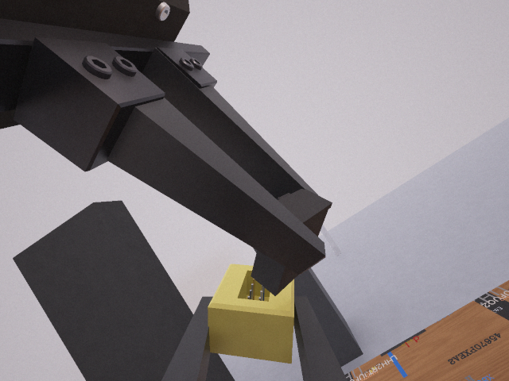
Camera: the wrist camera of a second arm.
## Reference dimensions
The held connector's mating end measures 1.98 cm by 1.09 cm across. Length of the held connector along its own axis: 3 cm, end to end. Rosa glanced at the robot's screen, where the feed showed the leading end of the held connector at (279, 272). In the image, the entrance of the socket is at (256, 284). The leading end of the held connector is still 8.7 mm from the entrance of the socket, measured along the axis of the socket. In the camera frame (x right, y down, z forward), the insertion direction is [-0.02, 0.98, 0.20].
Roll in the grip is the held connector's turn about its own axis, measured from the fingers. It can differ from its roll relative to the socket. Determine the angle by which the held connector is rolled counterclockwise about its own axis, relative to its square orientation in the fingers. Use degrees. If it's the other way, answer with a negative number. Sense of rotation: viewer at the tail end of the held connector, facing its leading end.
-31

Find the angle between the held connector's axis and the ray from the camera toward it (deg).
46

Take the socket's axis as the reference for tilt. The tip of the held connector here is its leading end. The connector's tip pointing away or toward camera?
away

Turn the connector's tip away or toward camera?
toward

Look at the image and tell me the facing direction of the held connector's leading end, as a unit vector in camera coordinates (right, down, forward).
[-0.18, 0.86, 0.48]

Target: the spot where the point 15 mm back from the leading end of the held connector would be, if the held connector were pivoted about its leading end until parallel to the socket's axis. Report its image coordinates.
(281, 233)

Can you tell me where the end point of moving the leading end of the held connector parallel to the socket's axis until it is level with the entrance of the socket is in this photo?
(278, 293)

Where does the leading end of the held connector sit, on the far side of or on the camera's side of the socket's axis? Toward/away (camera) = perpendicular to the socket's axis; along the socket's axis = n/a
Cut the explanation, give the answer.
camera's side

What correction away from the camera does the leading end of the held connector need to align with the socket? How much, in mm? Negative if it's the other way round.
6

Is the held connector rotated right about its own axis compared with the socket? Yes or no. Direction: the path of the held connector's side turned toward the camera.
no

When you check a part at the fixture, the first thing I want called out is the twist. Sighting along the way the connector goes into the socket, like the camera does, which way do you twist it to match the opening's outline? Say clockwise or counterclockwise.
counterclockwise

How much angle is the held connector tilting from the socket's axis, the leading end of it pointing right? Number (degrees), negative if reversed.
-11

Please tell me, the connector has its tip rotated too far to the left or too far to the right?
Too far to the left.

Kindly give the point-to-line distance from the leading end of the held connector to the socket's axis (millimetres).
10
